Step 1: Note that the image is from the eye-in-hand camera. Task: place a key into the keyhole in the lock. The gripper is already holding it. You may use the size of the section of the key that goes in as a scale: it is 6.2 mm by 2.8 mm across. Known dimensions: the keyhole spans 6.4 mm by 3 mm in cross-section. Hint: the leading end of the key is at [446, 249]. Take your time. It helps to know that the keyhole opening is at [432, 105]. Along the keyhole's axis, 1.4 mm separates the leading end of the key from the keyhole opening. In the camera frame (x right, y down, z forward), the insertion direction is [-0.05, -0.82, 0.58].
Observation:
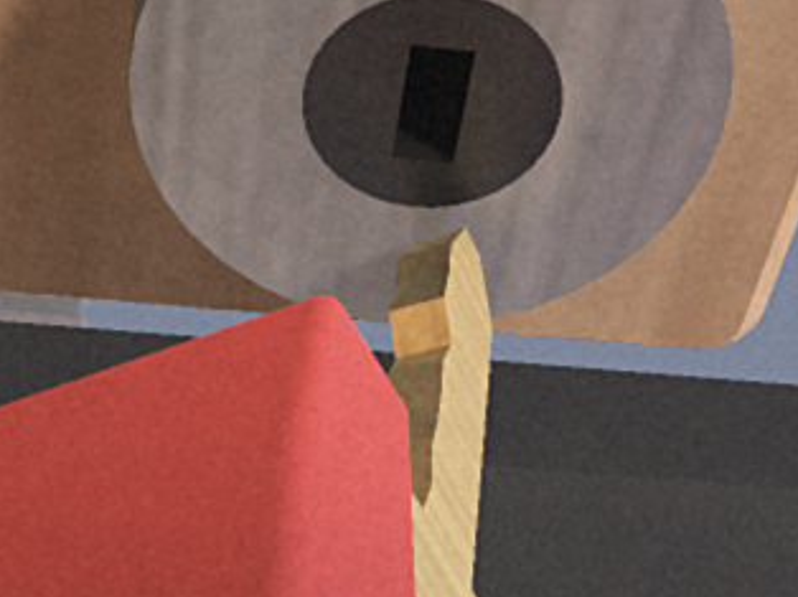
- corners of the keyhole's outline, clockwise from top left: [410, 43], [476, 50], [453, 162], [391, 156]
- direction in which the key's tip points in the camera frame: [0.07, -0.78, 0.62]
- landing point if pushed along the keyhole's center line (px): [444, 230]
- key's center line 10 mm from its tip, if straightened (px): [456, 396]
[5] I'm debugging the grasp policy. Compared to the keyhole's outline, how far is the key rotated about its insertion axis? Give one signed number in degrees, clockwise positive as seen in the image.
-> -31°
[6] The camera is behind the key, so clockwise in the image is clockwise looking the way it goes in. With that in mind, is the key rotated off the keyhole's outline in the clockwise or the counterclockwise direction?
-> It's rotated off in the counterclockwise direction.
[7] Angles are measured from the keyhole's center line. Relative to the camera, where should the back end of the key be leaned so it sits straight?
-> Away from the camera
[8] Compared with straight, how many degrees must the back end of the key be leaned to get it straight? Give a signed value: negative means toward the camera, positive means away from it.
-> +4°
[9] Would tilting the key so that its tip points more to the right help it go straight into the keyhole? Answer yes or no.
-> no
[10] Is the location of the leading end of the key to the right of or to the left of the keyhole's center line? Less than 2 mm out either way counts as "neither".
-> neither
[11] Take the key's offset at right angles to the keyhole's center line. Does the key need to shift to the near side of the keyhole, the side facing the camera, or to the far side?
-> near
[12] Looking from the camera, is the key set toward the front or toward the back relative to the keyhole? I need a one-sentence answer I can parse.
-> It is set toward the back.
